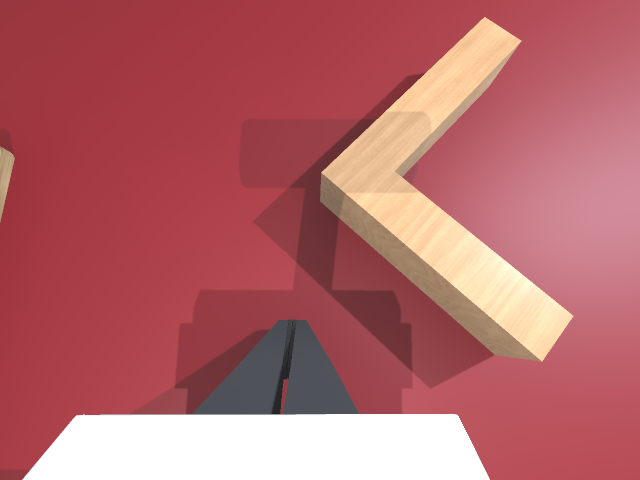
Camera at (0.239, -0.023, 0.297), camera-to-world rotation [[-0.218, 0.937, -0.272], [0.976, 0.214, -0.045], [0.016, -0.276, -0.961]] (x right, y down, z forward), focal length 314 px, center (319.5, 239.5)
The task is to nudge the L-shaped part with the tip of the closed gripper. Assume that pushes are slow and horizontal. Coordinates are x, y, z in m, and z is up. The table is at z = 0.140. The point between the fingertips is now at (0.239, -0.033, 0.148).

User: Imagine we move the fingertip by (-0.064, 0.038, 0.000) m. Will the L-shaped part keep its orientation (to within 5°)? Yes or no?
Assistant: Yes
